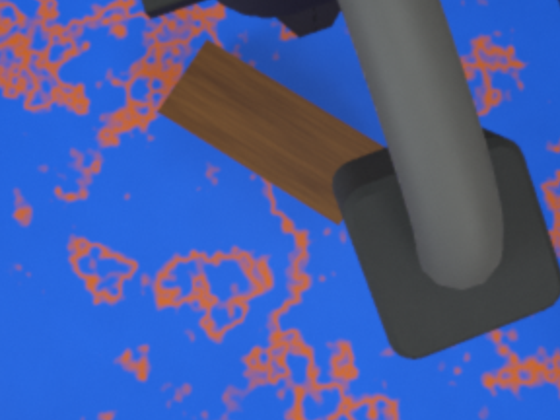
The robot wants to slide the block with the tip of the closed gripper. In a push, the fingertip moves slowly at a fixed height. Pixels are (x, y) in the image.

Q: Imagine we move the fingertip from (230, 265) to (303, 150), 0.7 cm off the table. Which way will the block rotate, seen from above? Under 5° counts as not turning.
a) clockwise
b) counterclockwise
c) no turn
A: b
